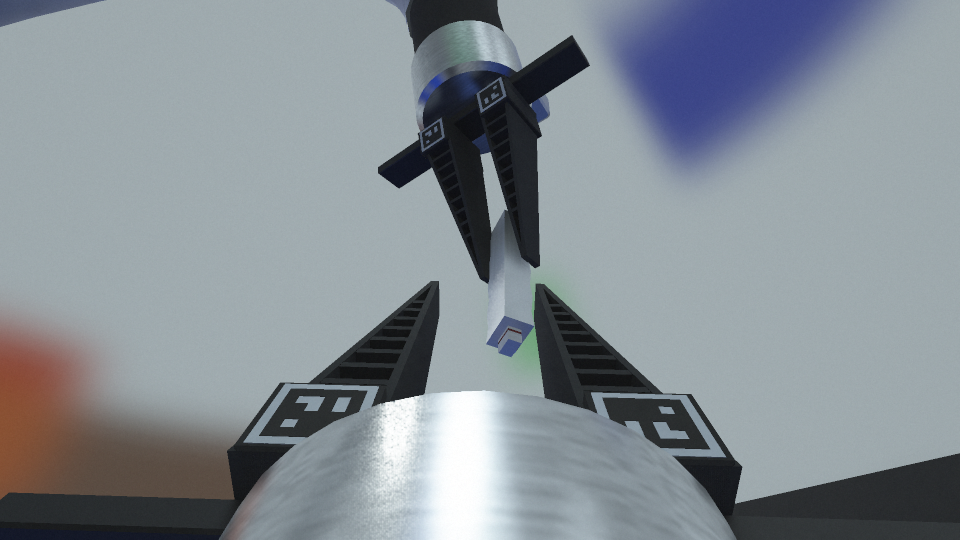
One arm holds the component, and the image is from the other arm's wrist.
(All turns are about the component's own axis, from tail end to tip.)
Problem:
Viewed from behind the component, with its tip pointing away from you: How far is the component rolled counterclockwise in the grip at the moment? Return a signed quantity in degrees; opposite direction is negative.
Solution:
-31
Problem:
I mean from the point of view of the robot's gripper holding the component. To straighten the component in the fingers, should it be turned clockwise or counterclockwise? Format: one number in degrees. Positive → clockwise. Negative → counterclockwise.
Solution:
-31
